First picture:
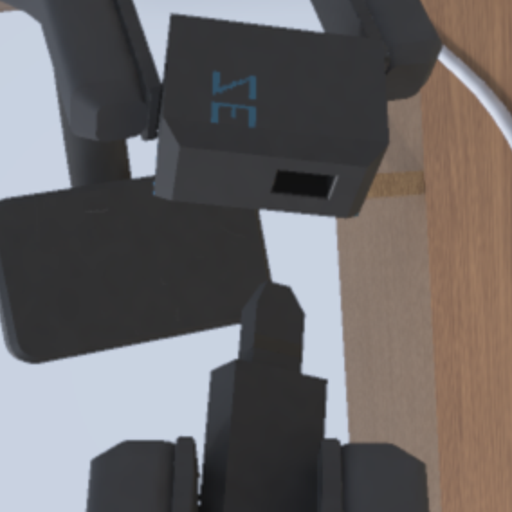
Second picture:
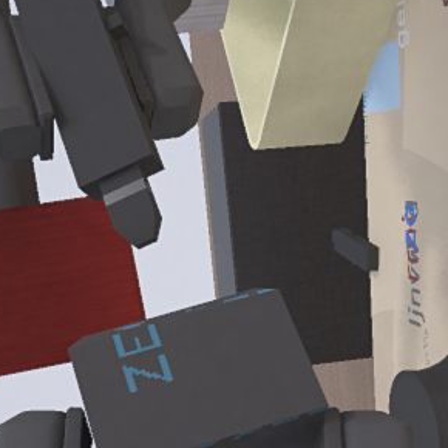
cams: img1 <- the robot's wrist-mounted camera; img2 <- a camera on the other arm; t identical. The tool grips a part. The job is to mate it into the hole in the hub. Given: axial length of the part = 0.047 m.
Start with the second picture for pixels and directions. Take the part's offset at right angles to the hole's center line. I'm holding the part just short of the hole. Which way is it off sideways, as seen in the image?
Left.
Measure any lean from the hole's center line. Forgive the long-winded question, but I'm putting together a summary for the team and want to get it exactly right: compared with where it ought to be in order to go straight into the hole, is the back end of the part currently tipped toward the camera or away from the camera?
Toward
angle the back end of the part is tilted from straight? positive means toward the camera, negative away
+11°
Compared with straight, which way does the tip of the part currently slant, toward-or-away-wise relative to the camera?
Away from the camera
